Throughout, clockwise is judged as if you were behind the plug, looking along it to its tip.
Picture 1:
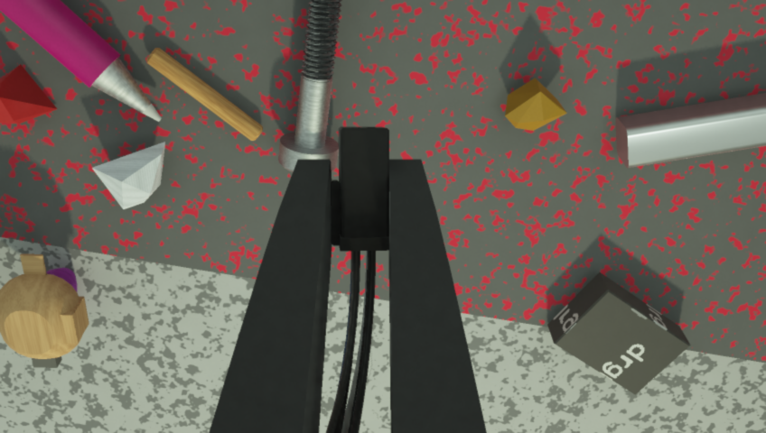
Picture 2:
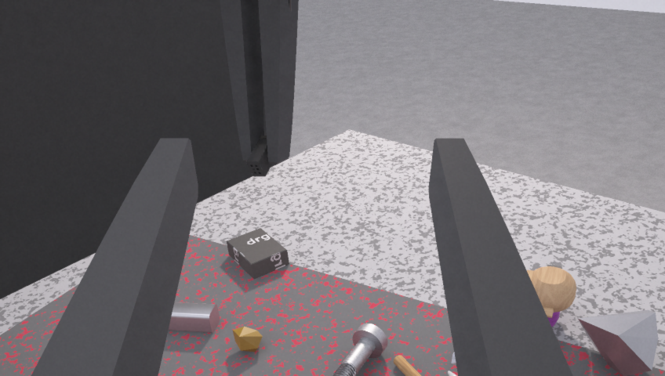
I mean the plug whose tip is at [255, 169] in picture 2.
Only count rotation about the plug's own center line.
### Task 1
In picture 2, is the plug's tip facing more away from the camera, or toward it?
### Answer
Toward
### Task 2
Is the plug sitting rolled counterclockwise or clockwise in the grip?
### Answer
Clockwise
